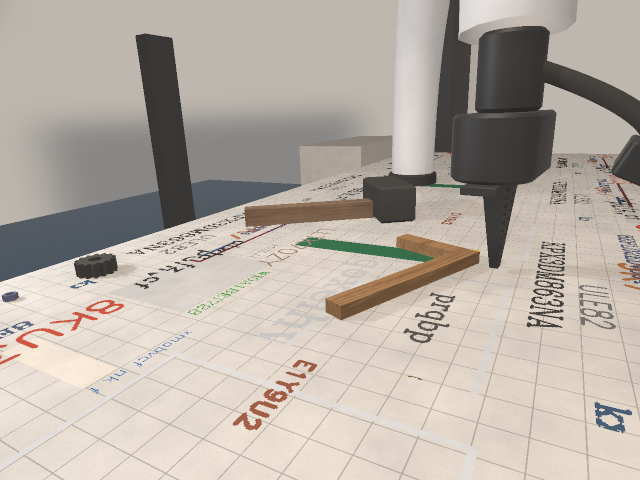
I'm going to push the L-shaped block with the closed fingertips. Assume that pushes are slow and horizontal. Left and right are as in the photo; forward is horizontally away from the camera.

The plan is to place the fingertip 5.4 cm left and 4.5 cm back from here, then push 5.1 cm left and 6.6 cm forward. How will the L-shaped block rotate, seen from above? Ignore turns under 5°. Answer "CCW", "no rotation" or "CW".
CW
